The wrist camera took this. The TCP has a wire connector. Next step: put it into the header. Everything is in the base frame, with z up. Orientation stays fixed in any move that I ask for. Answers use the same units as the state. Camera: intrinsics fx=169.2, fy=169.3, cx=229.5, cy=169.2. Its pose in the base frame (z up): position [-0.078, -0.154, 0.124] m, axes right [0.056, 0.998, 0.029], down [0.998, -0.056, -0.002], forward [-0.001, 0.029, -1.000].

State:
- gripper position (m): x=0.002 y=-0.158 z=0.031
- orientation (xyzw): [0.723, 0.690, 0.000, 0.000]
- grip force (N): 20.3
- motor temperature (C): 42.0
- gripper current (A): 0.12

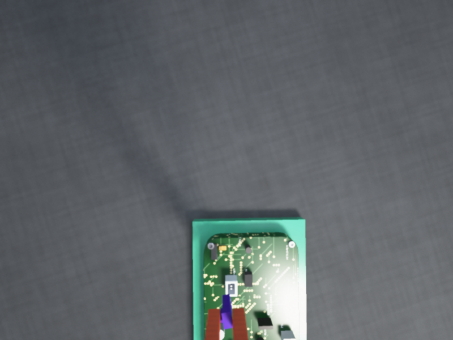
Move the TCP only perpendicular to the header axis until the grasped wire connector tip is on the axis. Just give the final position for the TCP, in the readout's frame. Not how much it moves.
x=0.004 y=-0.155 z=0.031
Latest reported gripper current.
0.12 A
